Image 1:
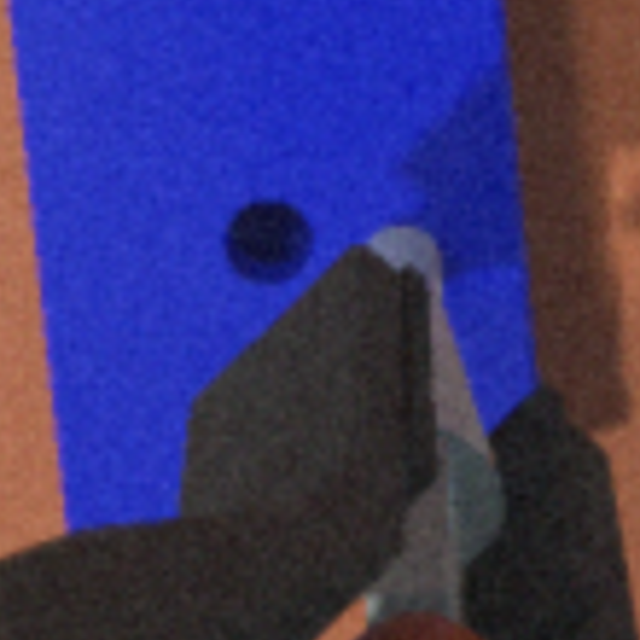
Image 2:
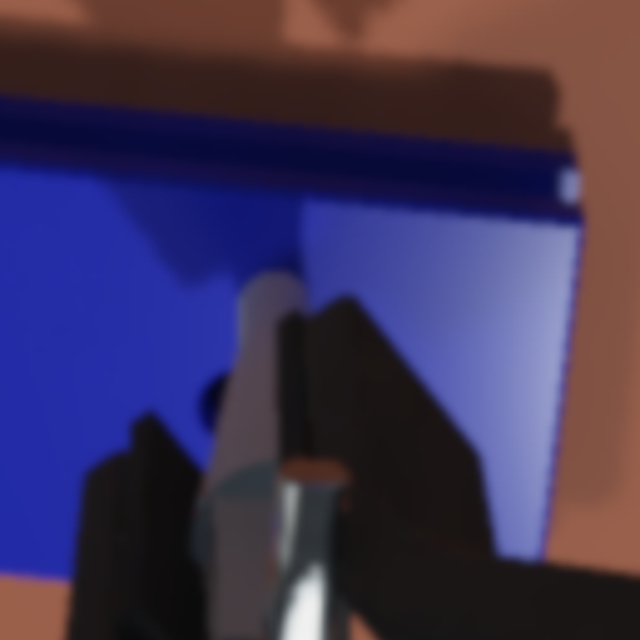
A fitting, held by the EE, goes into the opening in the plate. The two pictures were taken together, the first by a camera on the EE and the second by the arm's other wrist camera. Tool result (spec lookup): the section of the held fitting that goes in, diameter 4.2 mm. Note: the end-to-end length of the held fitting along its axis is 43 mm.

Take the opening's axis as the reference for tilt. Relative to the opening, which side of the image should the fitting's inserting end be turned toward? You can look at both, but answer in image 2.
Right

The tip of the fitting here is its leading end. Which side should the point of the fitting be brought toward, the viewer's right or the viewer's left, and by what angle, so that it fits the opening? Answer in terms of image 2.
The viewer's right, 4.6°

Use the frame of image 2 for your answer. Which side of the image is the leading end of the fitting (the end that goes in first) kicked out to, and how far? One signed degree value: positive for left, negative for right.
4.6°

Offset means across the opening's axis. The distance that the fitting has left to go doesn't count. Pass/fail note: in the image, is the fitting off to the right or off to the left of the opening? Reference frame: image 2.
Off to the right

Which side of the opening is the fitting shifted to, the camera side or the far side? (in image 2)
The camera side, 7 mm.

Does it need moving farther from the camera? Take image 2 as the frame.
Yes.
